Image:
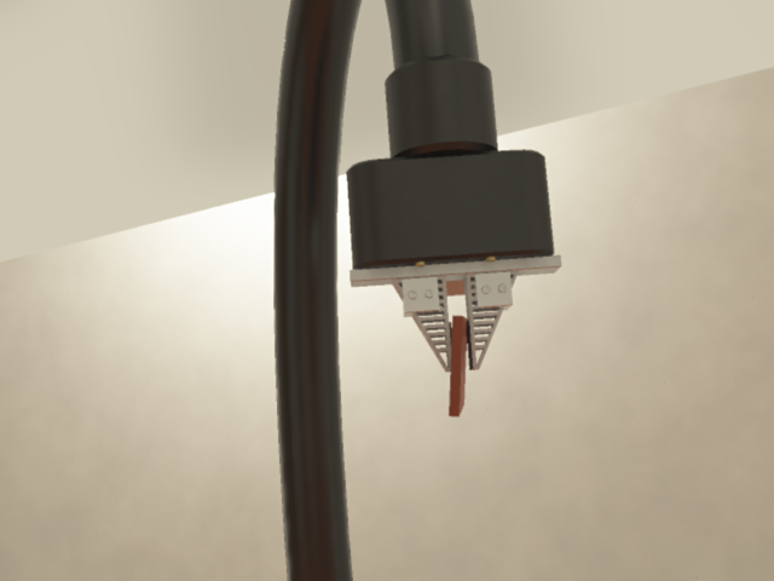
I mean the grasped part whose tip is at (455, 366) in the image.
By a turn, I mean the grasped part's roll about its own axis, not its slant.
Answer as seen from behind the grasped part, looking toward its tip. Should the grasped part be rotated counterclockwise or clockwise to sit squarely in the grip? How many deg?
clockwise, 6.5 deg
